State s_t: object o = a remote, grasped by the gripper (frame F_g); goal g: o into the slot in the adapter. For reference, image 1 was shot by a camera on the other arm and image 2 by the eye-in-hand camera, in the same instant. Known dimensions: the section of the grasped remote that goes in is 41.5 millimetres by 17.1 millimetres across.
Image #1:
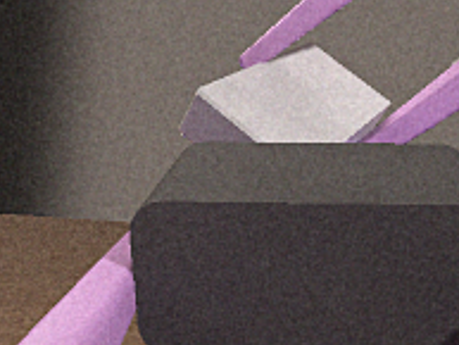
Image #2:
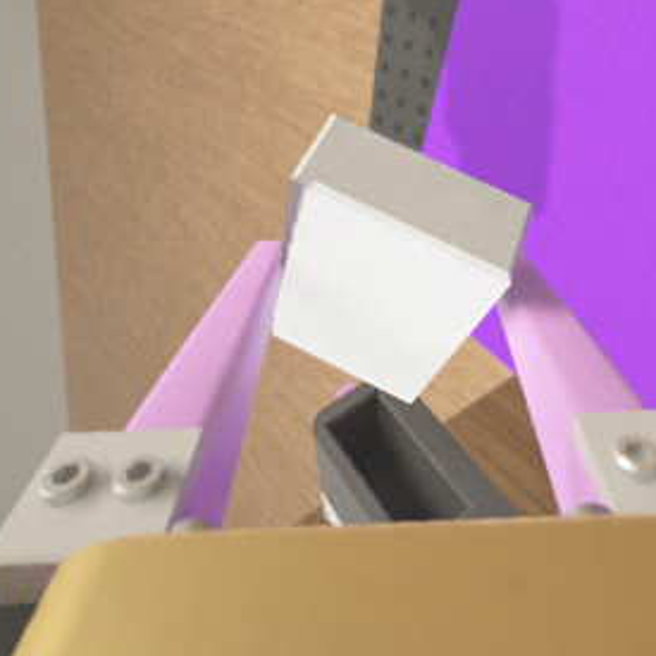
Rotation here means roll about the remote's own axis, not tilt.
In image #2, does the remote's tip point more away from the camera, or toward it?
away
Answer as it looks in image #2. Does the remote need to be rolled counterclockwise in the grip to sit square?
yes
